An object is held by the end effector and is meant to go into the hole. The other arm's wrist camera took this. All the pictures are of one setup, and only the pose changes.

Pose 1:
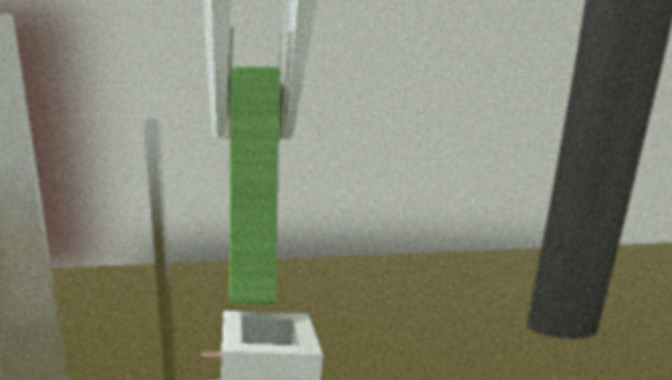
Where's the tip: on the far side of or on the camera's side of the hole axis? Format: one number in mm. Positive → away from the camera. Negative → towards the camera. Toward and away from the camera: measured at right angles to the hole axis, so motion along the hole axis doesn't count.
10
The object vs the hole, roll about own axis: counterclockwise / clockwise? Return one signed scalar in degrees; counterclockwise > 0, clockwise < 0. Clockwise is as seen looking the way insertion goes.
1.9

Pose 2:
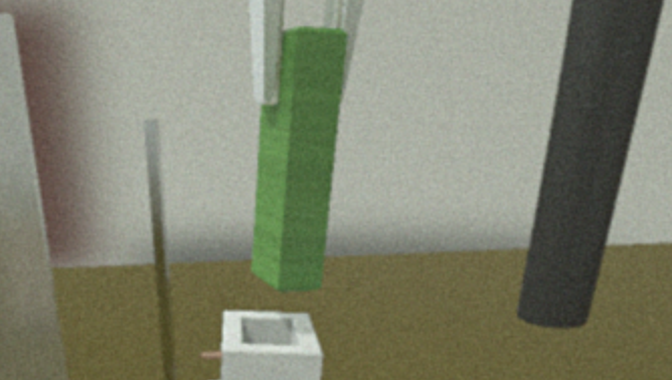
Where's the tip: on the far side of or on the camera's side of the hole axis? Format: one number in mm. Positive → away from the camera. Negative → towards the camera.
4
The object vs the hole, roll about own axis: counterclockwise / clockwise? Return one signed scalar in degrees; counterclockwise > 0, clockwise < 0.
18.3

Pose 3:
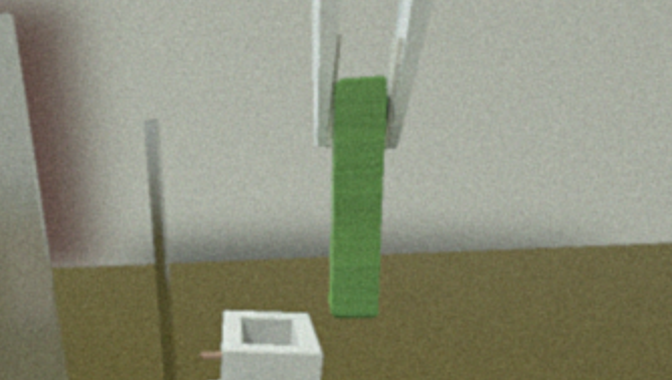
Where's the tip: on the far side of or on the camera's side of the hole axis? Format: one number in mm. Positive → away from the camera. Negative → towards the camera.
12
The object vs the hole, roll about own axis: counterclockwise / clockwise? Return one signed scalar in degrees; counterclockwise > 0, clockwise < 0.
-6.3

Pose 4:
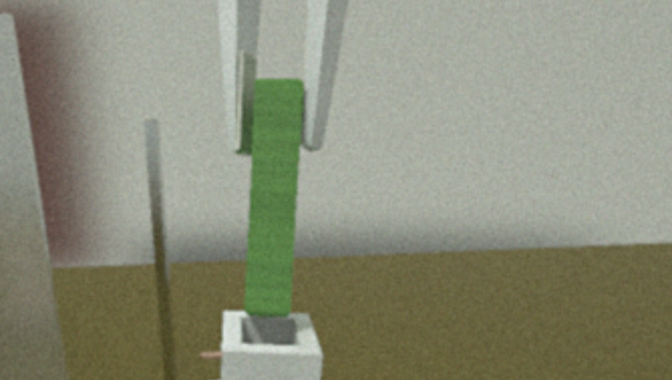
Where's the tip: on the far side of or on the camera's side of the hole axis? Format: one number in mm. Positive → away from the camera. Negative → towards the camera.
6
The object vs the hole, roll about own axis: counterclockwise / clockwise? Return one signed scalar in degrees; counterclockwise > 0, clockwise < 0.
-2.0
